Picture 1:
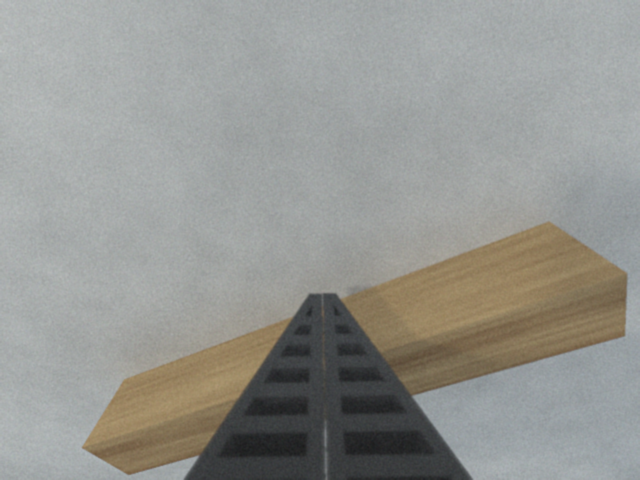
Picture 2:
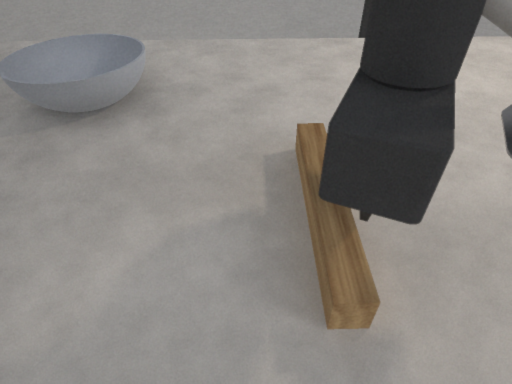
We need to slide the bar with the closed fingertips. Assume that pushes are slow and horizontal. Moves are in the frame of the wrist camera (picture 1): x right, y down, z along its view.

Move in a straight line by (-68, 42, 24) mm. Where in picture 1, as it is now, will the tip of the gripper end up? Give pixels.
(158, 390)

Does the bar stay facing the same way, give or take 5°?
Yes.

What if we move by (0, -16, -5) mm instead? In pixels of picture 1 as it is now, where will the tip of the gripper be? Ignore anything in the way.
(322, 251)

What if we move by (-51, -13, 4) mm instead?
(175, 260)
